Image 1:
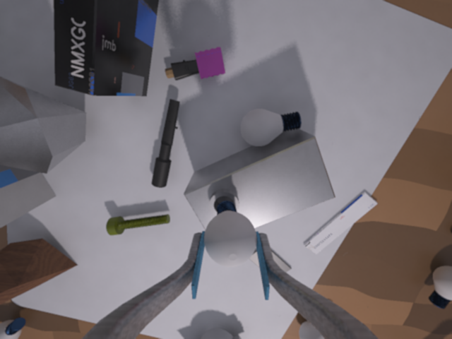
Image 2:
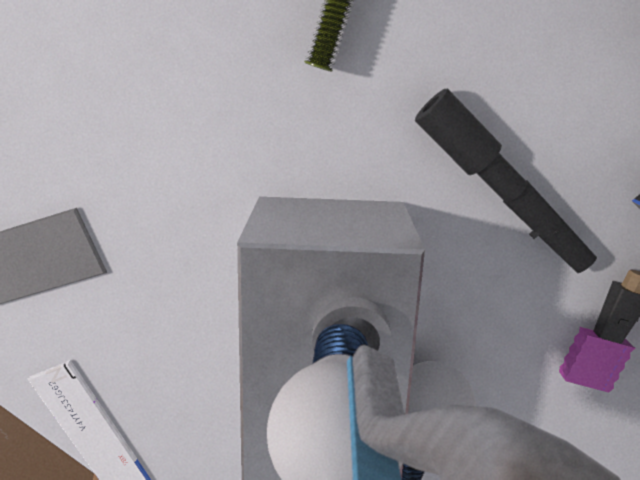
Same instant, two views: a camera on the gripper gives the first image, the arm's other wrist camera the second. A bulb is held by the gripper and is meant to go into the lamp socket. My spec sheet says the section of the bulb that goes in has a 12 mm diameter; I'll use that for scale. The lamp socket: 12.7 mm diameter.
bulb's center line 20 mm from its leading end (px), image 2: [338, 405]
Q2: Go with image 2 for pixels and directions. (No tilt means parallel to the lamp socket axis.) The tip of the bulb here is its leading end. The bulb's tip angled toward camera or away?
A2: toward
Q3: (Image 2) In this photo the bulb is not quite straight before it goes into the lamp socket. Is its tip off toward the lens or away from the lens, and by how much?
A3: Toward the lens, 4°
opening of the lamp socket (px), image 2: [352, 342]
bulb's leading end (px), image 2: [341, 345]
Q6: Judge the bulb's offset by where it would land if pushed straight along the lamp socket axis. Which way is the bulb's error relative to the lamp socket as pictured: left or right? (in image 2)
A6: Left
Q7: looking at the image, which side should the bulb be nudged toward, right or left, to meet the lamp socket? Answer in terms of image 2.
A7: right
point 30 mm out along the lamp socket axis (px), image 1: [222, 237]
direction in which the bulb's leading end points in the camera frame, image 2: [0.06, -0.40, 0.91]
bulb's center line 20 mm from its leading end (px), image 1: [229, 229]
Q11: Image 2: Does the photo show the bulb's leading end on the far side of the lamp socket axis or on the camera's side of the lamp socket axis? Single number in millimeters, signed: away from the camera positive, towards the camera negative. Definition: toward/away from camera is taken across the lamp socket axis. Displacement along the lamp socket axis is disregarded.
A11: 0
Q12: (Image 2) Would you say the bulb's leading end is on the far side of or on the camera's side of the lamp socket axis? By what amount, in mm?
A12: 0 mm
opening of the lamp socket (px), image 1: [224, 205]
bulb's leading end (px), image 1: [226, 208]
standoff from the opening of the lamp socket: 1 mm
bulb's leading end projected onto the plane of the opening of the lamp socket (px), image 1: [226, 208]
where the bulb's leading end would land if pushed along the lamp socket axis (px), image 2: [341, 343]
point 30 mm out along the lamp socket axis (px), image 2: [358, 430]
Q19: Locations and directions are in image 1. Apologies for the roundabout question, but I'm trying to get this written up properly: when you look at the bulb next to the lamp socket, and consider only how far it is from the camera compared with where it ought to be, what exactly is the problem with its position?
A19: It's too far from the camera
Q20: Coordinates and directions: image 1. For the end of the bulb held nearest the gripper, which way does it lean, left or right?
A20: right
